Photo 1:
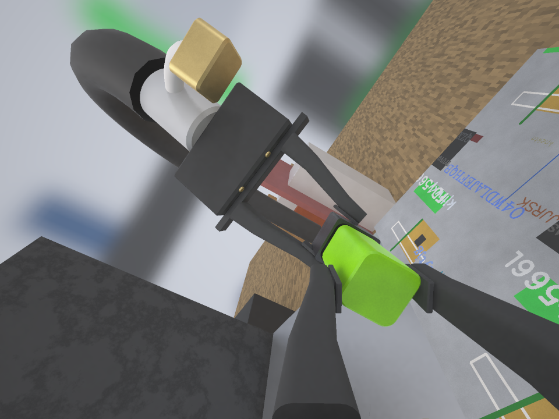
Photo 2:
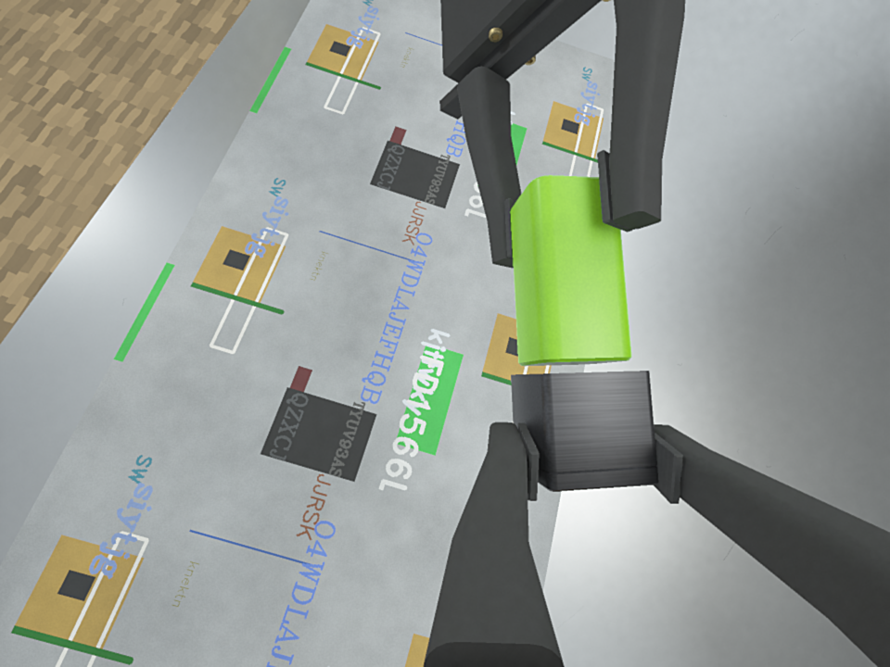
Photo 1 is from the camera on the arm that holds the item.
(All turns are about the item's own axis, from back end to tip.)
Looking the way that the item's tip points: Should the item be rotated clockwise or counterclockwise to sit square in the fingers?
Counterclockwise
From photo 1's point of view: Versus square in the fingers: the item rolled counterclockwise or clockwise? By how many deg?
Clockwise, 30.4°
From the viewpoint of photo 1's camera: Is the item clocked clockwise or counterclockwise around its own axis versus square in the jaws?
Clockwise
